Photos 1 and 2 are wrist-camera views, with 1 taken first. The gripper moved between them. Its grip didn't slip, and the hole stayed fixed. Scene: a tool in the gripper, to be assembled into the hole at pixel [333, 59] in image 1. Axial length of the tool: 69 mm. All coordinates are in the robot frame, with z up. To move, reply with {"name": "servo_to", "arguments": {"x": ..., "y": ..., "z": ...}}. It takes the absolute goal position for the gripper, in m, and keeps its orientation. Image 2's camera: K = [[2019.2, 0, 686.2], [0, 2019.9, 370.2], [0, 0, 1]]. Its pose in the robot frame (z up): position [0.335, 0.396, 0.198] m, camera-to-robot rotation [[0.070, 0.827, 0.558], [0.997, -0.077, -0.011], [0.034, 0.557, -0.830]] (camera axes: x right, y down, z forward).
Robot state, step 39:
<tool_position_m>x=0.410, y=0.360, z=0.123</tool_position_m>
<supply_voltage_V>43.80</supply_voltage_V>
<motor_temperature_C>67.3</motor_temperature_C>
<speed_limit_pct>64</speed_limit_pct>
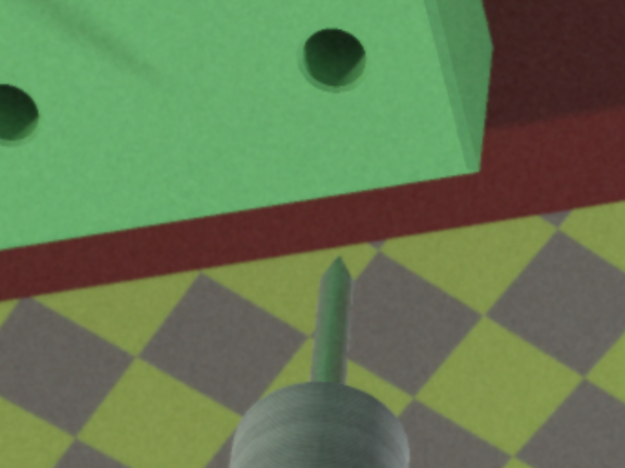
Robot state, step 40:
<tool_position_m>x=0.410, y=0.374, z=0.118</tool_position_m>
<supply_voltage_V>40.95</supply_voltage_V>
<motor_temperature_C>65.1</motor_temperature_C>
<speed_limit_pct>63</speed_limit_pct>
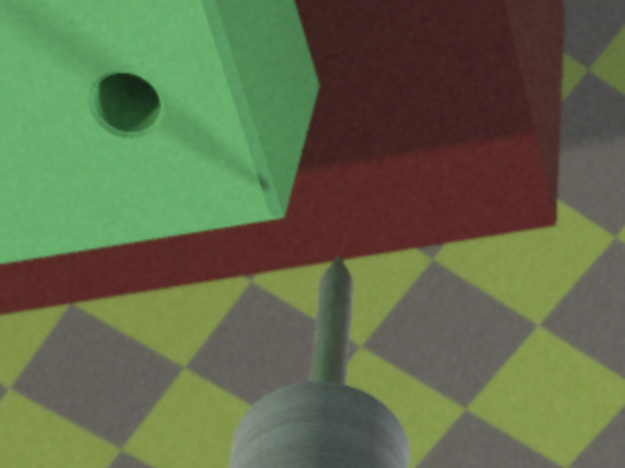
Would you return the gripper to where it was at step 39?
{"name": "servo_to", "arguments": {"x": 0.410, "y": 0.360, "z": 0.123}}

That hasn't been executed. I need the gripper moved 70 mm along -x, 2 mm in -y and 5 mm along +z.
{"name": "servo_to", "arguments": {"x": 0.340, "y": 0.372, "z": 0.123}}
